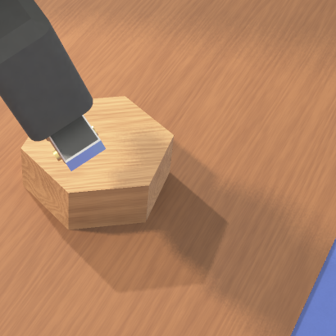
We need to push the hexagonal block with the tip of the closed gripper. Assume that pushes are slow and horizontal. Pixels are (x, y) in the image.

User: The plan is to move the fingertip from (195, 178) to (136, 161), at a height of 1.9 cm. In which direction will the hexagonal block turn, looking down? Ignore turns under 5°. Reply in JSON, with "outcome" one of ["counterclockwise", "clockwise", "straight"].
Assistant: {"outcome": "straight"}
